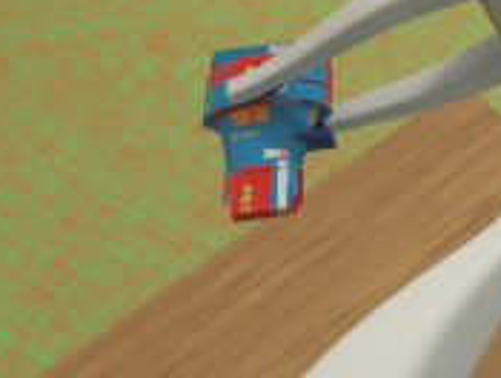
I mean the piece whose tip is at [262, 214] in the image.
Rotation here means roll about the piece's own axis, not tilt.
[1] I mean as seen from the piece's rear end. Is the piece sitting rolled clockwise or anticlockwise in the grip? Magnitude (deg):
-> anticlockwise, 21°
